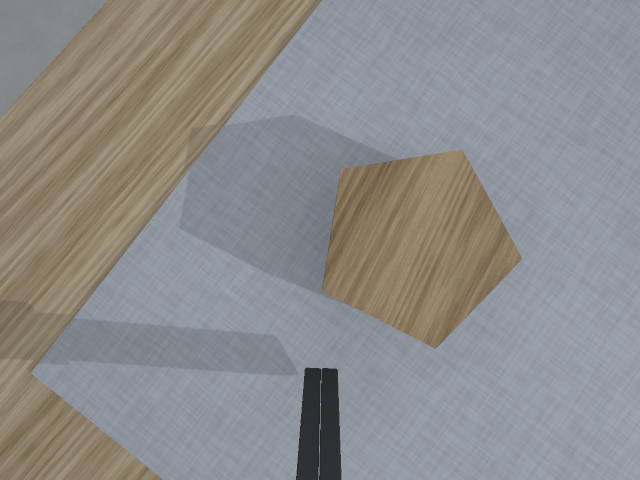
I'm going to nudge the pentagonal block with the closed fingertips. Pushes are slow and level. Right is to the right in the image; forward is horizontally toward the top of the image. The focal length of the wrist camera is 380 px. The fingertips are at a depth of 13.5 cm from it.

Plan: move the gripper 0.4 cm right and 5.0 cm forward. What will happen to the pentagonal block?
It slides, and turns clockwise by about 35° (seen from above).
